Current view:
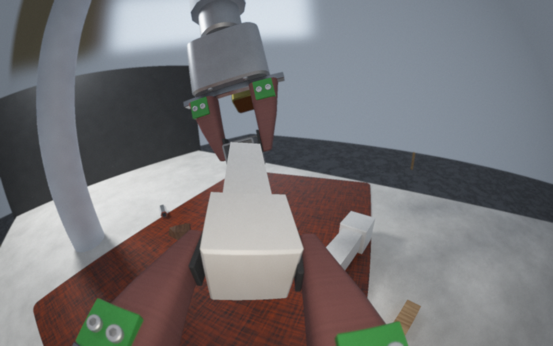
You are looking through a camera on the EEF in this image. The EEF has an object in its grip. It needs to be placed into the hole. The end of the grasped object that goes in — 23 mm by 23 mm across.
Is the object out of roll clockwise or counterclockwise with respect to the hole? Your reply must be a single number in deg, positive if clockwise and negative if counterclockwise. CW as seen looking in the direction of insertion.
+20

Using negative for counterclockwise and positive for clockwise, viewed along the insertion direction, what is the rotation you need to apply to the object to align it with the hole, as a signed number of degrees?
-20°

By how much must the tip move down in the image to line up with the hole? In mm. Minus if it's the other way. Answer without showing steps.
+1.0

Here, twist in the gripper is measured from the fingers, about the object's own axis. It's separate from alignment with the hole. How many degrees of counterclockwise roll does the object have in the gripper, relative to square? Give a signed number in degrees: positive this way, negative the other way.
-7

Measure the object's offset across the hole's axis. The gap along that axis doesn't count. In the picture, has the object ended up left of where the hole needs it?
No

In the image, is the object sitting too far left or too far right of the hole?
Right

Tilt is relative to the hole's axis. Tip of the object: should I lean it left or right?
Right.

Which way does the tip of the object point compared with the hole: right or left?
Left

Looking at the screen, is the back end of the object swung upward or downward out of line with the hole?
downward

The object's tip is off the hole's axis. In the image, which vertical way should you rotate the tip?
Down
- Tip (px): (244, 156)
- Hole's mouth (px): (240, 156)
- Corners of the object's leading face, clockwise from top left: (230, 142), (260, 143), (257, 170), (229, 169)
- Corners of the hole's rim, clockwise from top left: (223, 146), (251, 139), (258, 168), (230, 174)
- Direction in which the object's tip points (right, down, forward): [-0.16, -0.47, 0.87]
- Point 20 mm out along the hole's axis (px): (234, 160)

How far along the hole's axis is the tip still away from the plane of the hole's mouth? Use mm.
Hard to tell from this far: about 0 to 14 mm. A closer look would settle it.
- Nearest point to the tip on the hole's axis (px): (238, 157)
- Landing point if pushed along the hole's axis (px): (246, 155)
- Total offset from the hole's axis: 4.9 mm
